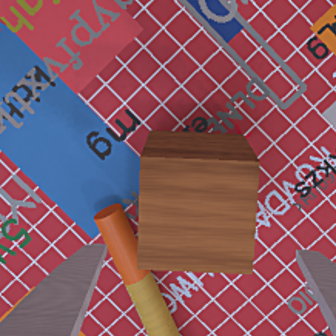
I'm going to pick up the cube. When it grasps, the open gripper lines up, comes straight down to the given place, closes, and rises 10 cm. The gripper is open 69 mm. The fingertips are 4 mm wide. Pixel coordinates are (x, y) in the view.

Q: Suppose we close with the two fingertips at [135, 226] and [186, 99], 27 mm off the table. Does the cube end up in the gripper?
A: No
